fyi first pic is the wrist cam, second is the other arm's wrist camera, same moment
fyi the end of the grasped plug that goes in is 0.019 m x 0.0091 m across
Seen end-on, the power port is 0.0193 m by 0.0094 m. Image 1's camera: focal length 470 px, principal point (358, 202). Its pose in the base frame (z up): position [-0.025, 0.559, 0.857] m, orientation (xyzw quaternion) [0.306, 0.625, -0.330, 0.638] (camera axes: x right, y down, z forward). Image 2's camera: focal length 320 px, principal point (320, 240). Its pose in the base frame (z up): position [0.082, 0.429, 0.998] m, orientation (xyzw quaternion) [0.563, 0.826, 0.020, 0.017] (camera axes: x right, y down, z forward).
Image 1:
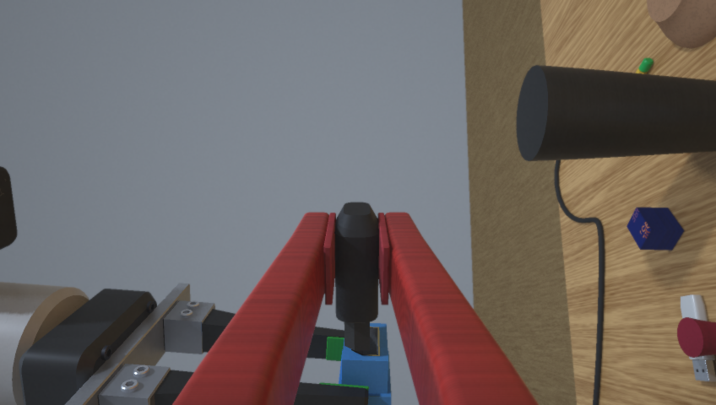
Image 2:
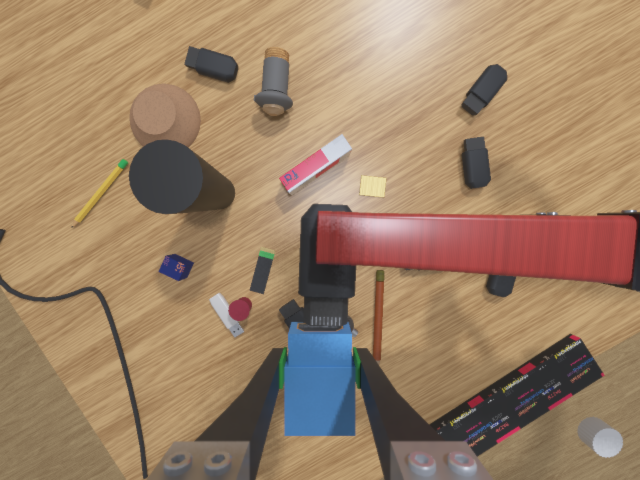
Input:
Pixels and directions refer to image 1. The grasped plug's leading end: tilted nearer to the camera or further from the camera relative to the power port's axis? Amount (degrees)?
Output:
2.2 deg further
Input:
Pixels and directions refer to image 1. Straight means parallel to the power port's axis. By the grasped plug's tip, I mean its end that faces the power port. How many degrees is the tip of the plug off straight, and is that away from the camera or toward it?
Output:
2.2°, away from the camera
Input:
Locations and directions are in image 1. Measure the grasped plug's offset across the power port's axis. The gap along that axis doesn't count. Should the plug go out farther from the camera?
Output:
Yes
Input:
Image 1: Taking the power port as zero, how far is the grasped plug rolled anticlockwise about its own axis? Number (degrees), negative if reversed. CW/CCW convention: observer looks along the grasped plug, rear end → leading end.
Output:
1.8
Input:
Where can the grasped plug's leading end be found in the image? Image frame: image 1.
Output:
(357, 336)
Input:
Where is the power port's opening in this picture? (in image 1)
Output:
(365, 340)
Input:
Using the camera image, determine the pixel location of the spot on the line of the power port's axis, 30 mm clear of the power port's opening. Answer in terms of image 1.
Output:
(367, 267)
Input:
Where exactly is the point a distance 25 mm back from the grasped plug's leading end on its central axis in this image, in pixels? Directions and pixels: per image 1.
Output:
(356, 276)
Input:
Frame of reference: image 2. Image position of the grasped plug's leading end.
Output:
(325, 322)
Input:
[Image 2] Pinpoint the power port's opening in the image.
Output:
(320, 327)
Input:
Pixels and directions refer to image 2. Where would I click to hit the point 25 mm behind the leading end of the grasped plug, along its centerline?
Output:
(327, 265)
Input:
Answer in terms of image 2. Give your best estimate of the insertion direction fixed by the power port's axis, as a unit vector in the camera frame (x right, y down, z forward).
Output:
[0.00, 1.00, 0.05]
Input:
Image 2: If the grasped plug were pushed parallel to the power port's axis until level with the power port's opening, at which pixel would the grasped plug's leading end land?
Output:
(325, 330)
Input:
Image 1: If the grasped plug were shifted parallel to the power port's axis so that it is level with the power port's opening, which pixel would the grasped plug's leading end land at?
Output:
(356, 343)
